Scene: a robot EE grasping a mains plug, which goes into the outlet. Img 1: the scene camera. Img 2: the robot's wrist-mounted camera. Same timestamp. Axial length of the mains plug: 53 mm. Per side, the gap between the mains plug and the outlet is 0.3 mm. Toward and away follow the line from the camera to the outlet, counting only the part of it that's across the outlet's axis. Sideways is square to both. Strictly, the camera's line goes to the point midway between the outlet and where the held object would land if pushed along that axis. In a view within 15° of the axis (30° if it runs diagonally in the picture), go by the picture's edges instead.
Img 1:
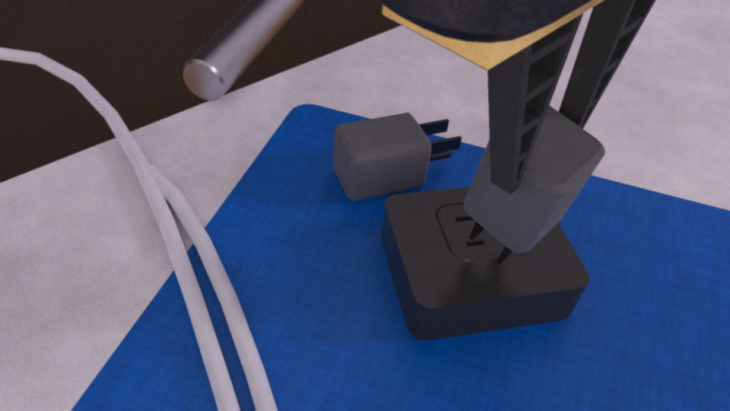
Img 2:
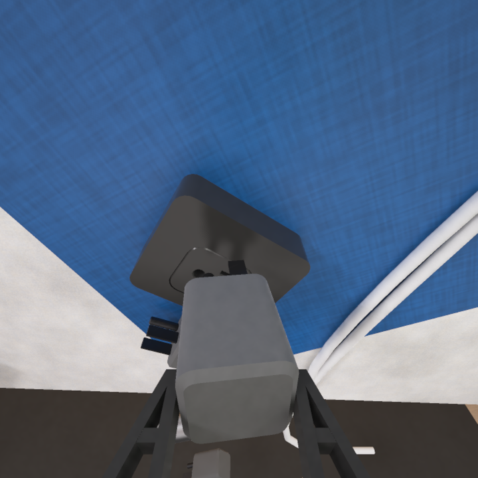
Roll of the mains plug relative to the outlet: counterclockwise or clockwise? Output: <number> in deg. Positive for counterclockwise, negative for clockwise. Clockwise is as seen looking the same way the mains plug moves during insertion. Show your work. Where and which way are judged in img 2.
Across its tip, its midline runs from (202, 277) to (243, 274)
Matched to the outlet, that would run from (205, 267) to (240, 283)
So it's rolled about 33° counterclockwise
Answer: +33

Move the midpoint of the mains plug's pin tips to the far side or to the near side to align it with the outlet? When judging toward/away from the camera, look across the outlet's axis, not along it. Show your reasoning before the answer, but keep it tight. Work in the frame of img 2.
Img 2: tip at (223, 275), outlet at (210, 279)
Img 1: tip at (498, 238), outlet at (482, 228)
Let g be the gap along the axis, d the offset away from img 2's camera, and s the offset to the right in img 2
s ≈ 5.3 mm
In img 2 it looks -2.0 mm out along the axis: 0.7 g + 0.71 d - 0.02 s = -2.0
In img 1 it looks 6.2 mm across the axis (right is positive): -0.86 d - 0.52 s = 6.2
Solving: g = 7.9 mm, d = -10.4 mm
Answer: far side

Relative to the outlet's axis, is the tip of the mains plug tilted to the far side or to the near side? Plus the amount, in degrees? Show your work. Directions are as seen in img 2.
If it were straight, the mains plug would be seen about 44° from end-on
It's seen about 35° from end-on
Its rear end leans 44 - 35 = 9° to the near side, so its tip points to the far side
Answer: far side, 9°

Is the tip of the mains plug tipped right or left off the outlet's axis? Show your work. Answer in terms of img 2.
Tip at (223, 275)
50 mm back along its center line: (237, 397)
If it were straight, that would be at (215, 414)
The difference has a component of 19.6 px right
At about 4.11 px/mm, that's 19.6 / 4.11 = 4.8 mm
Its rear end leans asin(4.8 / 50) = 6° that way, so its tip points left
Answer: left
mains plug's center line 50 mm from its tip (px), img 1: (545, 148)
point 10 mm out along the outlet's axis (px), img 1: (487, 210)
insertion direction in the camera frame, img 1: [-0.06, 0.70, 0.71]
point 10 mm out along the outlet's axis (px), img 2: (208, 296)
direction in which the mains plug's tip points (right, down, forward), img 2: [-0.11, -0.46, 0.88]
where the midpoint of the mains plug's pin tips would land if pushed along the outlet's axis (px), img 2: (224, 262)
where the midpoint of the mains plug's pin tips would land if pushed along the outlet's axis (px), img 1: (493, 252)

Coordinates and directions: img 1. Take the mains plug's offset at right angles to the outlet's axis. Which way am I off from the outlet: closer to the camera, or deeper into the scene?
Closer to the camera.

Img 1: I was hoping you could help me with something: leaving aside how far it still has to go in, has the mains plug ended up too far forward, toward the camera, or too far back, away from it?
forward

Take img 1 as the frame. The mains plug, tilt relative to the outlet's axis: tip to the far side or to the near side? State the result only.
far side

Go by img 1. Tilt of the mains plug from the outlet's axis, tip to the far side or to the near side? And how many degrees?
far side, 9°
